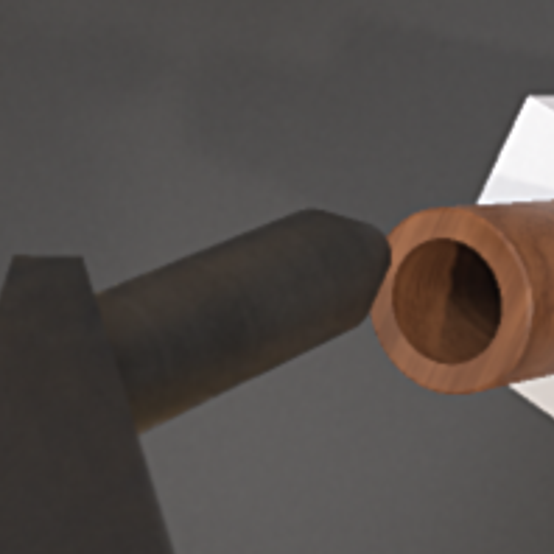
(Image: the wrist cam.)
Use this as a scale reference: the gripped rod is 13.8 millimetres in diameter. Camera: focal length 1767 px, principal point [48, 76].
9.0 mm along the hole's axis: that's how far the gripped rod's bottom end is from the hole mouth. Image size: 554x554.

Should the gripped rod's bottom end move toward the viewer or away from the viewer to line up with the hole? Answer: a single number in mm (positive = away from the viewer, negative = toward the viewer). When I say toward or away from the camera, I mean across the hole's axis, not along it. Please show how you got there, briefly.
Tip at [368, 250], hole at [445, 301]
Gap along the axis ≈ 9.0 mm
Pushed straight in, it lands at [412, 246]
Its miss has a component of 24.4 px away from the viewer
Scale that way ≈ 7.66 px/mm
Offset = 24.4 / 7.66 = 3.2 mm
So: -3.2
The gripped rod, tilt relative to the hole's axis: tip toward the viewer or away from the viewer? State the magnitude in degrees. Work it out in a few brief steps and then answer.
If it were straight, the gripped rod would be seen about 34° from end-on
It's seen about 40° from end-on
Its rear end leans 40 - 34 = 6° away from the viewer, so its tip points toward the viewer
So: 6 deg toward
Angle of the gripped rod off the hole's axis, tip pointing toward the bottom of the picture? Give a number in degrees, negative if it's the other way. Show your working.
Tip at [368, 250]
30 mm back along its center line: [188, 331]
If it were straight, that would be at [196, 267]
The difference has a component of 61.9 px toward the bottom of the picture
At about 10.27 px/mm, that's 61.9 / 10.27 = 6.0 mm
Its rear end leans asin(6.0 / 30) = 12° that way, so its tip points toward the top of the picture
So: -12
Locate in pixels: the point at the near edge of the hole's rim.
[501, 294]
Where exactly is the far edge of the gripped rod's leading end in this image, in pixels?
[346, 253]
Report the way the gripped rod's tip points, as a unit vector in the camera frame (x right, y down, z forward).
[0.71, -0.20, 0.67]
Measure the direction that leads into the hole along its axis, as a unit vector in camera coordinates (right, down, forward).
[0.69, 0.01, 0.72]
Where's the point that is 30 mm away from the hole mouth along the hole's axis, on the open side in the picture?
[286, 324]
